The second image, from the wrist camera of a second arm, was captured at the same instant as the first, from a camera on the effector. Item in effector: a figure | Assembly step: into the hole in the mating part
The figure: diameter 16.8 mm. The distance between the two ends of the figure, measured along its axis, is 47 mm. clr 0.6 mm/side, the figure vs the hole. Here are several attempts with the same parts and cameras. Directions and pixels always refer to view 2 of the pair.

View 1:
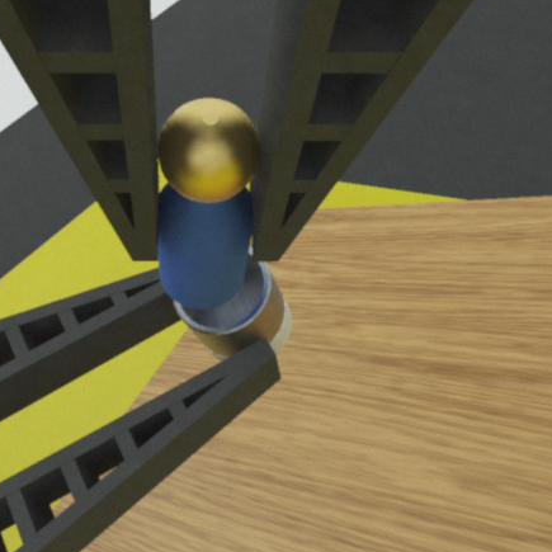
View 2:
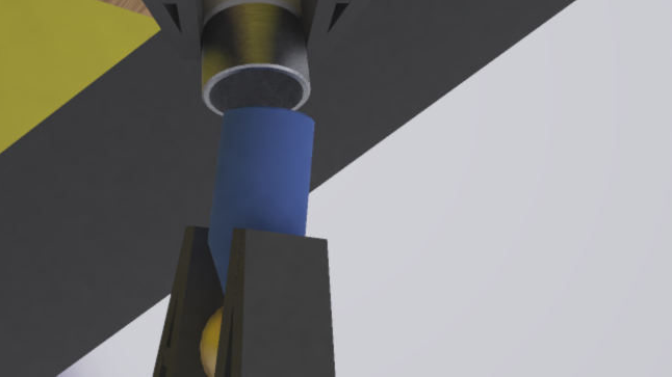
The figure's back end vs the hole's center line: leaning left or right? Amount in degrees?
9.2 degrees left

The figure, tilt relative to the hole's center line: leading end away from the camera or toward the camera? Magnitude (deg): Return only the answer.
16.3 degrees toward

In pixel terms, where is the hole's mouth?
x=256, y=95

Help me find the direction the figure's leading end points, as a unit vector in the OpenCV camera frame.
[0.11, -0.96, 0.25]

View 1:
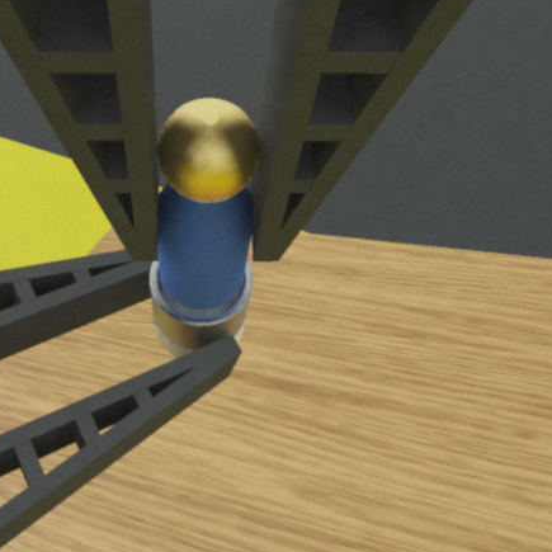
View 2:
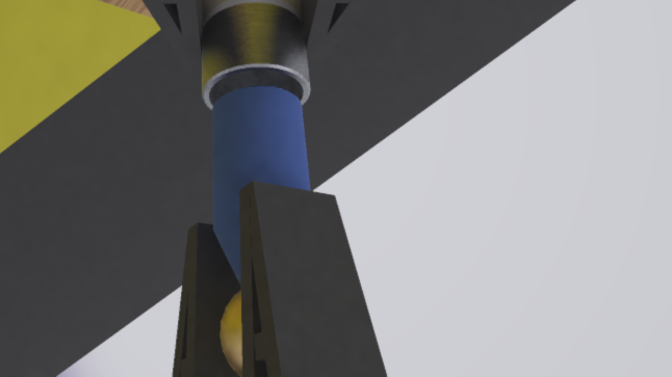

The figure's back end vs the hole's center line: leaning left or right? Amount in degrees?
0.0 degrees

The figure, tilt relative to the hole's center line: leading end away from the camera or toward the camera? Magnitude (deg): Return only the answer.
0.0 degrees

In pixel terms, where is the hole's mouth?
x=256, y=95

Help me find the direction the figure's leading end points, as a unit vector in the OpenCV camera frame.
[-0.03, -0.85, 0.52]
